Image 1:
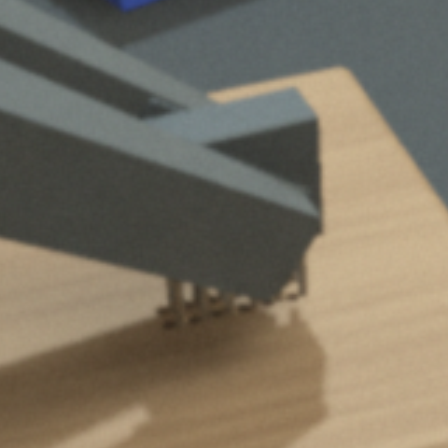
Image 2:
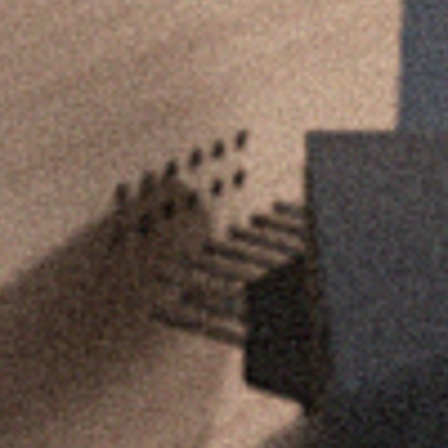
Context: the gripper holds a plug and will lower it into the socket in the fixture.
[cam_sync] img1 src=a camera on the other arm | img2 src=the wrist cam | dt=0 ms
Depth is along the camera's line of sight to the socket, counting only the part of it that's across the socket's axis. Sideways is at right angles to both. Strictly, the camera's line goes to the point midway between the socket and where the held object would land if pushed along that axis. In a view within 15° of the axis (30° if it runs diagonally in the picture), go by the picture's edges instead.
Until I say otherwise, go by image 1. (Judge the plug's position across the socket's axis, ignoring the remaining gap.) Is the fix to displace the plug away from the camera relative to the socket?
Yes

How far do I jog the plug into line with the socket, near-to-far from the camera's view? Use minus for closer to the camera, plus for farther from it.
+3.7 mm

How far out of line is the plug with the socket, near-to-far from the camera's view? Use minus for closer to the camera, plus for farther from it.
-3.7 mm

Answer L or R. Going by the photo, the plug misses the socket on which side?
R

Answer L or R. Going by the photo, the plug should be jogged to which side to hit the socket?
L

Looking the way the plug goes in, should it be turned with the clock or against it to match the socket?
With it
